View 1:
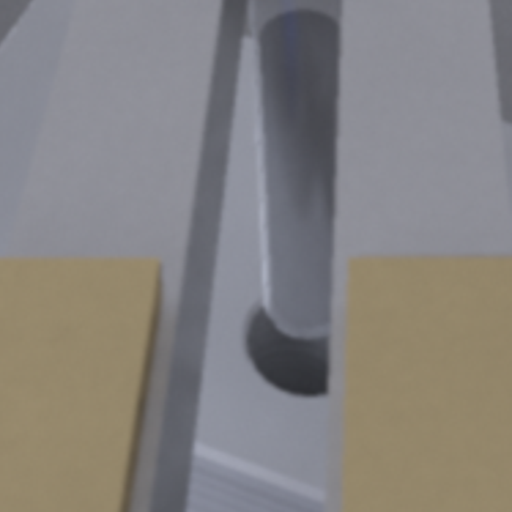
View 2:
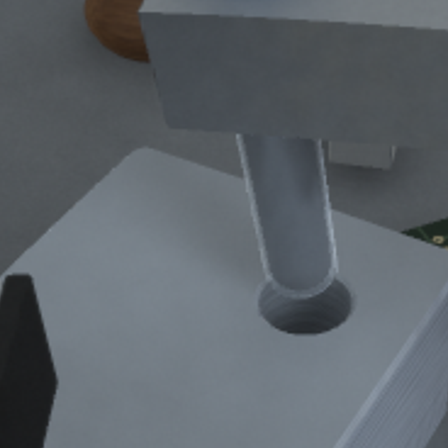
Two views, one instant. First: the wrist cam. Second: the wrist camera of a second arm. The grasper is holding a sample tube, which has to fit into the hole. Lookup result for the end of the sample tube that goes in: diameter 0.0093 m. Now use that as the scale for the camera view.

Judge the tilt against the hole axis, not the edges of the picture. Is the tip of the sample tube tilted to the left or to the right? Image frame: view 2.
The tip is tilted to the right.
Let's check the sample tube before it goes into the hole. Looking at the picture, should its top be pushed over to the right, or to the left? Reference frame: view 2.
Right
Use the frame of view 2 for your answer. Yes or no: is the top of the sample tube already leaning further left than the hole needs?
yes
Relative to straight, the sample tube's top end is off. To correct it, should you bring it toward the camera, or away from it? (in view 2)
away
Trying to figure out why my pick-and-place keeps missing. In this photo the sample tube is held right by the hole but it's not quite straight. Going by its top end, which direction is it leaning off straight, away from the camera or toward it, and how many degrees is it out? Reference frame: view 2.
Toward the camera, 8°
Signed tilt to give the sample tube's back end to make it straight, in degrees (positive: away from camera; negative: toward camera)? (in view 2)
+8°
